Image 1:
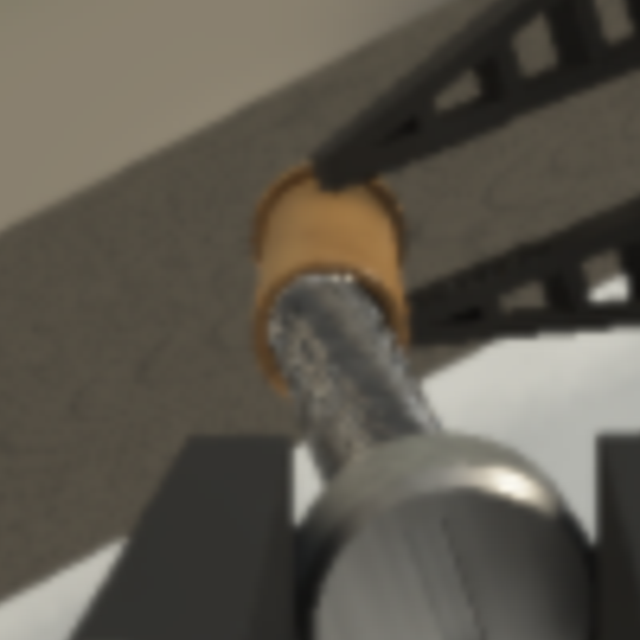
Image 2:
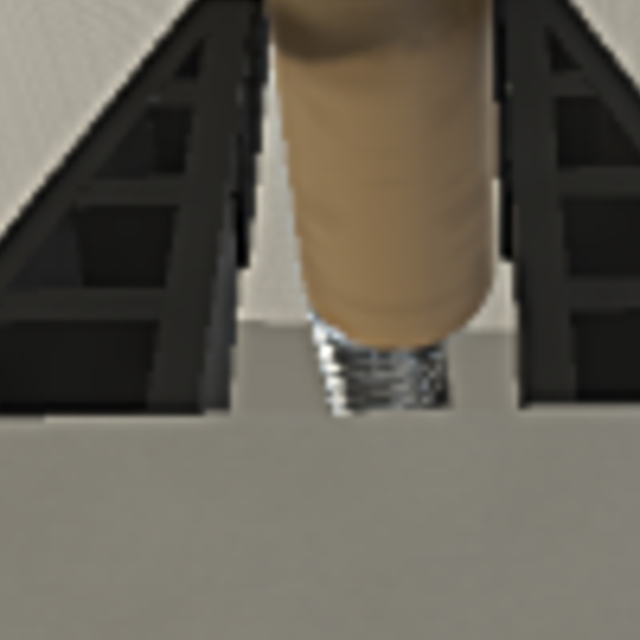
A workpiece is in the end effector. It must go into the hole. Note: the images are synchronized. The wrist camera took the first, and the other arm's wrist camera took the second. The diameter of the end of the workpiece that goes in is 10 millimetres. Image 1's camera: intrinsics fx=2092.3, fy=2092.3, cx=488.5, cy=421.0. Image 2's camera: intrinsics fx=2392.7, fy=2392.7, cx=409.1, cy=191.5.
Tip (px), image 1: (322, 324)
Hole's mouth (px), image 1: (330, 336)
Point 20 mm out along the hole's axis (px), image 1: (330, 396)
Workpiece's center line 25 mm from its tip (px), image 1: (360, 408)
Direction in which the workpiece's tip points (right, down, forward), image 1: [-0.20, -0.31, 0.93]
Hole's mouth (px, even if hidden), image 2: (398, 267)
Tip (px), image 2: (371, 291)
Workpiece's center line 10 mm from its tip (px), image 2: (384, 368)
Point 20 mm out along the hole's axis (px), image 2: (407, 397)
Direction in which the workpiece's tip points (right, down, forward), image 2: [-0.09, -0.64, -0.77]
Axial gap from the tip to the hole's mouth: 3 mm
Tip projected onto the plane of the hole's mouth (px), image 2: (369, 267)
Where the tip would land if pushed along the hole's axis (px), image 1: (322, 315)
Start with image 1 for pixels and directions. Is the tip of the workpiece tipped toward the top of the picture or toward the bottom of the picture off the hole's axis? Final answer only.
Up
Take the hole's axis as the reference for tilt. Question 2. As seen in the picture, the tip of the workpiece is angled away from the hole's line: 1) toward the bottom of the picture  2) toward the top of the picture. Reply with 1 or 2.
2
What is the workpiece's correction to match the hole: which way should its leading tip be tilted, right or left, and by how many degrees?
Right, 7.0 degrees
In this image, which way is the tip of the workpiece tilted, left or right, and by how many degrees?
Left, 7.0 degrees
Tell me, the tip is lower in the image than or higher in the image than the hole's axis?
Higher
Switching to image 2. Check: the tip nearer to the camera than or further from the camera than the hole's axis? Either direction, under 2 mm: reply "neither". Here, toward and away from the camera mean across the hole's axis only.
neither
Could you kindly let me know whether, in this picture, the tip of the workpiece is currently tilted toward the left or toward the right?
The tip is tilted toward the left.
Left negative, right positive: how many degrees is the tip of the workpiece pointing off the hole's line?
-3.2°
